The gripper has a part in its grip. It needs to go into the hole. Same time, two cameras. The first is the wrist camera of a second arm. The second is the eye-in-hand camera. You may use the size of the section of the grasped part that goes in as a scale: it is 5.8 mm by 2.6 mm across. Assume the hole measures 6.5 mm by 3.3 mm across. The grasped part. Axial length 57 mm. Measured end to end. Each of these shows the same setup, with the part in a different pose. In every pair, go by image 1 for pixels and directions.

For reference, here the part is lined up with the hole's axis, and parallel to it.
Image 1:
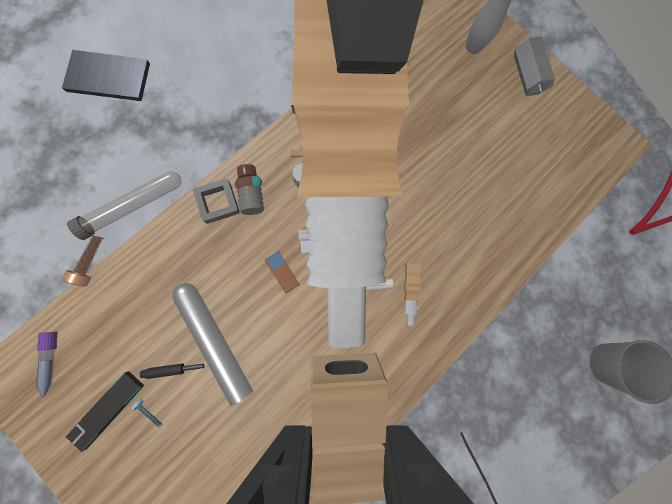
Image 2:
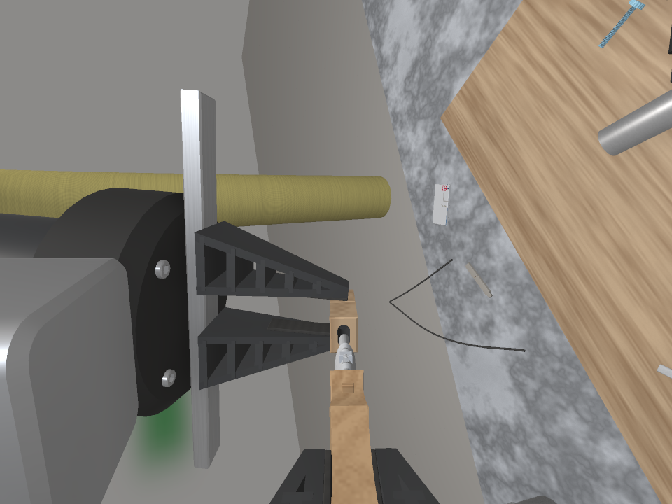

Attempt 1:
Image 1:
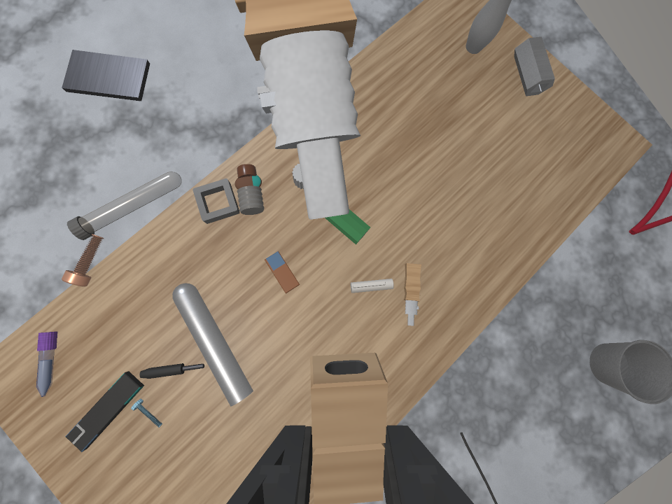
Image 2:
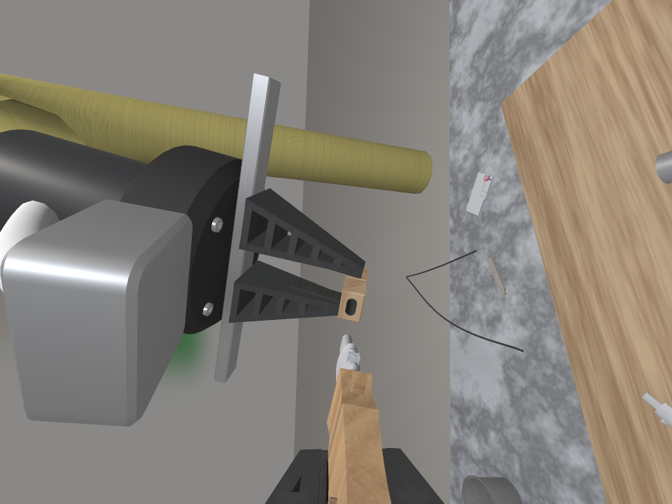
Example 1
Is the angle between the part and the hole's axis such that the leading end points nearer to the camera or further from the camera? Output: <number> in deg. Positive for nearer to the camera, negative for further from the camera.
6

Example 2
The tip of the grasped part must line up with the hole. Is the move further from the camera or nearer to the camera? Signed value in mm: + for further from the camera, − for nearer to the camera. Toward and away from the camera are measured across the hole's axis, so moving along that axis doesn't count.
0

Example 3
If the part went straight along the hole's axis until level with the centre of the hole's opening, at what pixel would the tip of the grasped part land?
(330, 366)

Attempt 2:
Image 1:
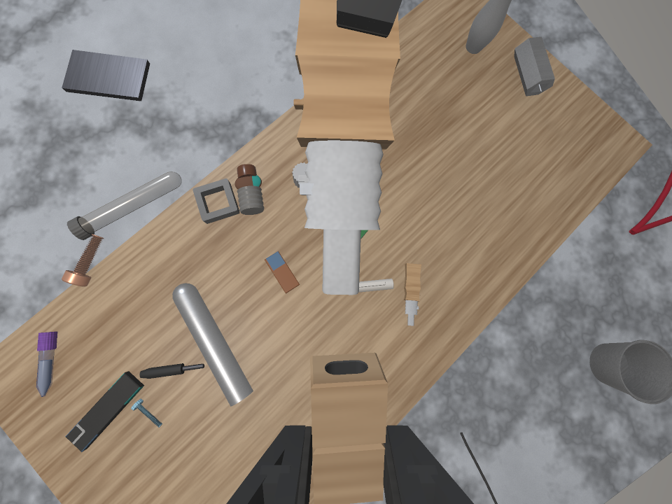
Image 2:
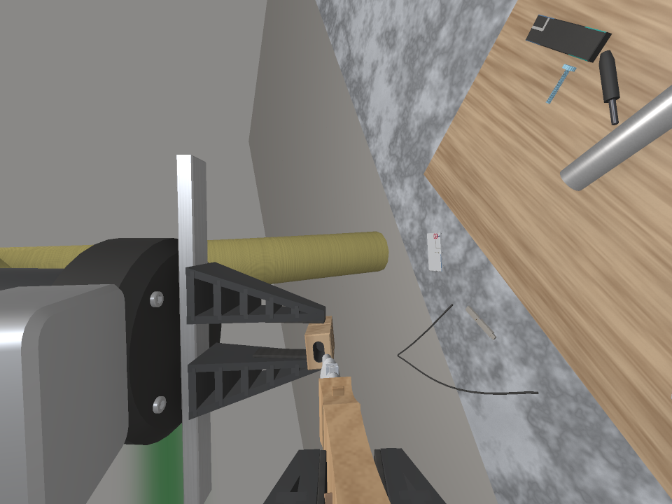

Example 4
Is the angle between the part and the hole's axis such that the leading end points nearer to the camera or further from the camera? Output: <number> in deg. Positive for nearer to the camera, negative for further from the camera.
7

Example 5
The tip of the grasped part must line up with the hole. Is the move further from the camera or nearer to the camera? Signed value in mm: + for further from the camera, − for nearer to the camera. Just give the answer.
-3

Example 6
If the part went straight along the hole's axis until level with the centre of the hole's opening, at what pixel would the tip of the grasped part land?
(340, 356)
